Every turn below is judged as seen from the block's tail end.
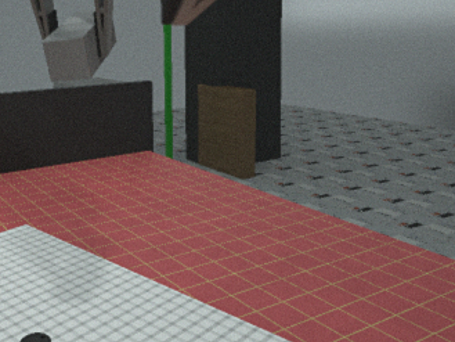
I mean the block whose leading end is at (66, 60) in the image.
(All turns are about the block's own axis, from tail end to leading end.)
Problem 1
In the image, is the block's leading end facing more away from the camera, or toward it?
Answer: Toward

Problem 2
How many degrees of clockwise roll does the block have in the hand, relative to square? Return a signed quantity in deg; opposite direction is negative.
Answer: 4.7
